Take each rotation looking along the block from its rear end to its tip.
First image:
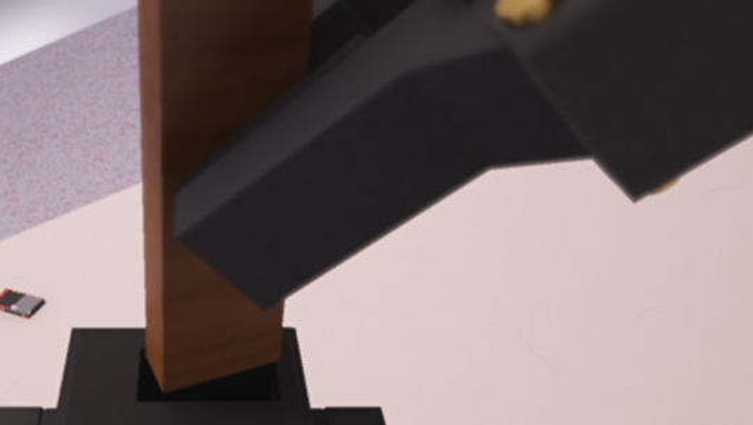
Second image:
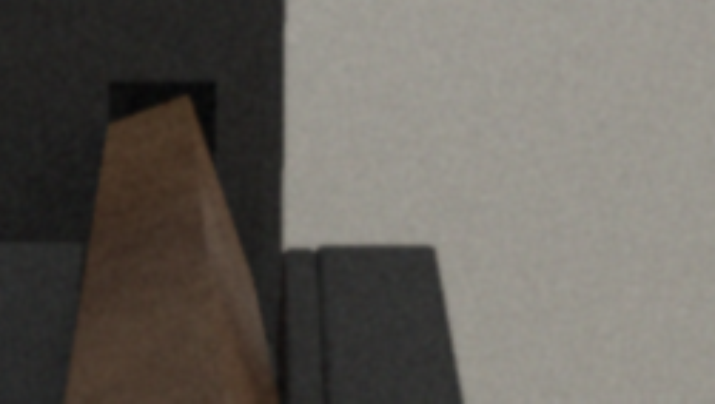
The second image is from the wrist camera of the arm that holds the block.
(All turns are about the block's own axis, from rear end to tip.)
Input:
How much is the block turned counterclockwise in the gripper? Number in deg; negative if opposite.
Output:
20
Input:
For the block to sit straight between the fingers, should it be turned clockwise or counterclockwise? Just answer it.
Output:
Clockwise
